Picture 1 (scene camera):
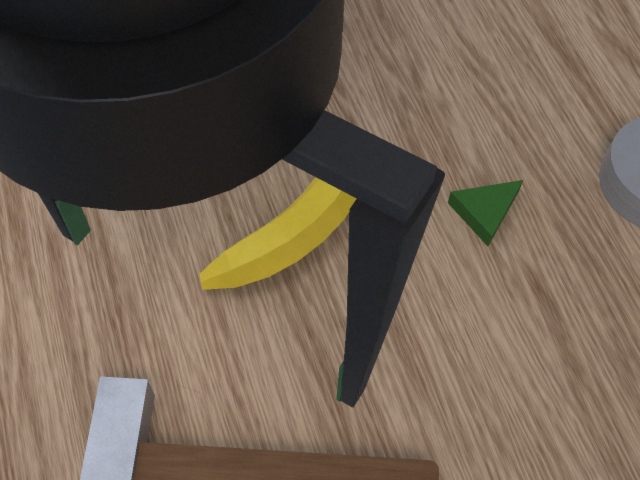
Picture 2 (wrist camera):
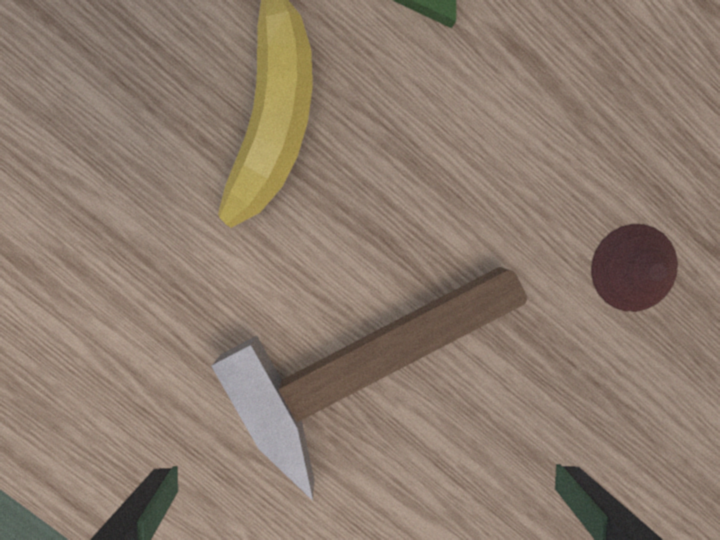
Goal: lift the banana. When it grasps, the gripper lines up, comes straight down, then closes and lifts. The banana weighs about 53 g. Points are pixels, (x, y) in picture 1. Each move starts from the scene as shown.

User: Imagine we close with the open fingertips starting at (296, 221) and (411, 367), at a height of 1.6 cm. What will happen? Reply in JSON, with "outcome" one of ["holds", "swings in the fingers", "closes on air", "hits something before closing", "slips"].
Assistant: {"outcome": "hits something before closing"}

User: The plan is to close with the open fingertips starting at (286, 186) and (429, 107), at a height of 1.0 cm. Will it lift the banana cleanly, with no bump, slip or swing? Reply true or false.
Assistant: false
